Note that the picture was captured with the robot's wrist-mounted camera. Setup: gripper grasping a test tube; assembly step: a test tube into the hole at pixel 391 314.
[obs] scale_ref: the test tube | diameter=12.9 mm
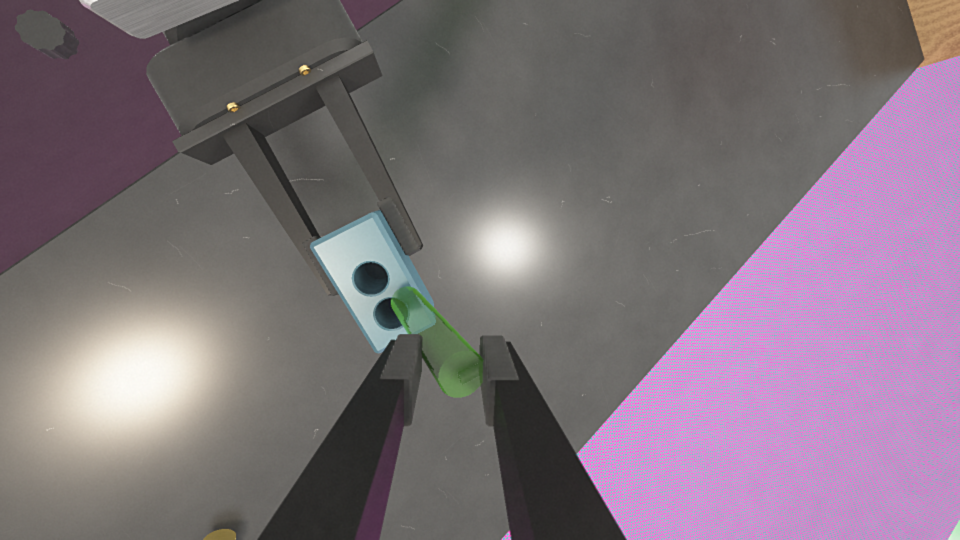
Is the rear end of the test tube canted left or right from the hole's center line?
right
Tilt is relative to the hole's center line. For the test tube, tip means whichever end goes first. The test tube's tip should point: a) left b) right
b
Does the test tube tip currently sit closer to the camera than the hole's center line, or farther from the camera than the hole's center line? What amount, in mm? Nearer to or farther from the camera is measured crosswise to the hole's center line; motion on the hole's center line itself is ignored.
7.8 mm closer
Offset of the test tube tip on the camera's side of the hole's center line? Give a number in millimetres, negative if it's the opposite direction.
7.8
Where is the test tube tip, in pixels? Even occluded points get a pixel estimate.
(406, 300)
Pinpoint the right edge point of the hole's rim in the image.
(407, 316)
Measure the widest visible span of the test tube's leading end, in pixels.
28
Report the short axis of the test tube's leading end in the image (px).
26
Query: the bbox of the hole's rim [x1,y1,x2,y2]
[374, 298, 408, 329]
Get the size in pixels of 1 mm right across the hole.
2.4
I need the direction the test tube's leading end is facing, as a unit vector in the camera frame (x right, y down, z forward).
[-0.38, -0.21, 0.90]
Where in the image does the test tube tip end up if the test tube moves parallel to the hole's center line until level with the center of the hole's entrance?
(406, 298)
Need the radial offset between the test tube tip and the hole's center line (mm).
9.2
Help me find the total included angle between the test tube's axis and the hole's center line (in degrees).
14
